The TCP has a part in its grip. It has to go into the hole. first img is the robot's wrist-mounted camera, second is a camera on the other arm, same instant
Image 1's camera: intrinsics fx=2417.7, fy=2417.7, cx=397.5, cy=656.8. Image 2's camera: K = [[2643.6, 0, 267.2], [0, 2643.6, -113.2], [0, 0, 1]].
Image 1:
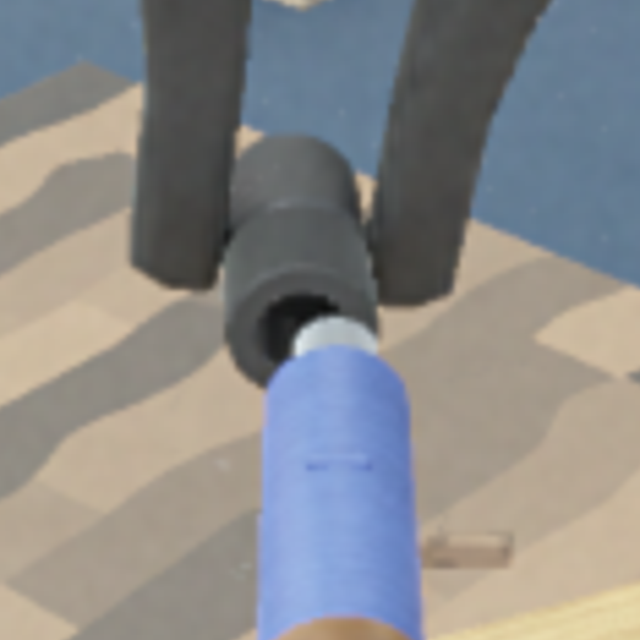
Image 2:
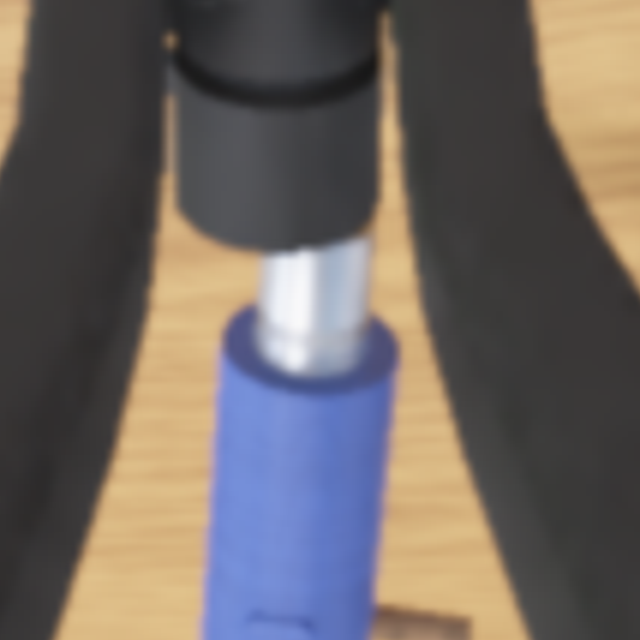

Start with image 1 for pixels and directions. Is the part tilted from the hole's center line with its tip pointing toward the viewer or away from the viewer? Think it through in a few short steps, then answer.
If it were straight, the part would be seen about 31° from end-on
It's seen about 28° from end-on
Its rear end leans 31 - 28 = 3° toward the viewer, so its tip points away from the viewer
So: away
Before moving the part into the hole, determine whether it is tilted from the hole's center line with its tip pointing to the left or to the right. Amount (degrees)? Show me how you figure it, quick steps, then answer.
Tip at x=335, y=354
30 mm back along its center line: x=340, y=571
If it were straight, that would be at x=364, y=590
The difference has a component of 21.8 px to the left
At about 15.33 px/mm, that's 21.8 / 15.33 = 1.4 mm
Its rear end leans asin(1.4 / 30) = 3° that way, so its tip points to the right
So: 3 degrees right
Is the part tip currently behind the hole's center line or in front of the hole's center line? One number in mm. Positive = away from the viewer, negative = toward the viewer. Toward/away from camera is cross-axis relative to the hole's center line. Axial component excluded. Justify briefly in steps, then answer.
Image 1: tip at x=335, y=354, hole at x=302, y=335
Image 2: tip at x=321, y=217, hole at x=277, y=200
Let g be the gap along the axis, d the offset away from image 1's camera, and s the offset to the right in image 1
s ≈ 2.3 mm
In image 1 it looks 1.7 mm out along the axis: 0.51 g + 0.86 d - 0.01 s = 1.7
In image 2 it looks 0.9 mm out along the axis: 0.83 g - 0.54 d + 0.12 s = 0.9
Solving: g = 1.5 mm, d = 1.1 mm
So: +1.1
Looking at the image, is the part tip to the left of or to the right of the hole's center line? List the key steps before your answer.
Tip at x=335, y=354, hole at x=302, y=335
Gap along the axis ≈ 1.5 mm
Pushed straight in, it lands at x=334, y=344
Its miss has a component of 30.5 px to the right
Scale that way ≈ 13.24 px/mm
Offset = 30.5 / 13.24 = 2.3 mm
So: right
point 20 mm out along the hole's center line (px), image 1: x=317, y=482
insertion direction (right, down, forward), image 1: [-0.08, -0.61, 0.79]
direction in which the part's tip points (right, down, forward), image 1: [-0.03, -0.57, 0.82]
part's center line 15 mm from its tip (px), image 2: x=303, y=435
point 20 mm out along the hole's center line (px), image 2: x=275, y=481
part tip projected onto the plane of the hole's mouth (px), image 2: x=321, y=194
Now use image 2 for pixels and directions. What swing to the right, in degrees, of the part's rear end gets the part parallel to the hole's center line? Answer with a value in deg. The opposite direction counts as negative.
+3
